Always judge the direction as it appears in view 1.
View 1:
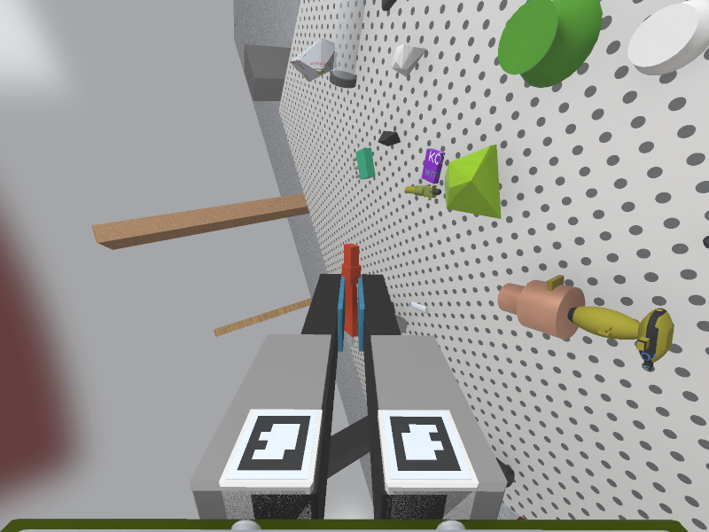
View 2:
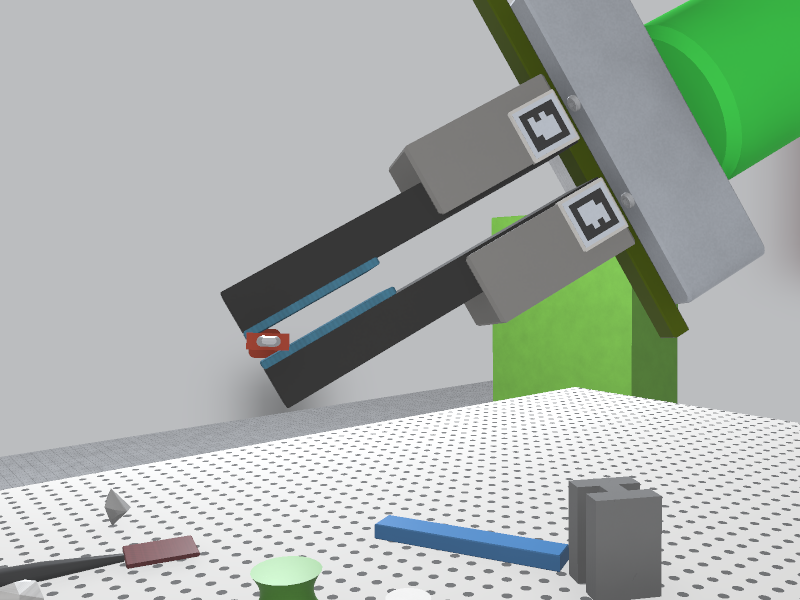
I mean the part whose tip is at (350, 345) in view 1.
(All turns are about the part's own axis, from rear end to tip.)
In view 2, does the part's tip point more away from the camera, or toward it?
toward

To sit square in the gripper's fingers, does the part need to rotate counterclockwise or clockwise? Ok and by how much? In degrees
clockwise, 31.7 degrees

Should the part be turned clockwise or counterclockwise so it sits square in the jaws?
clockwise
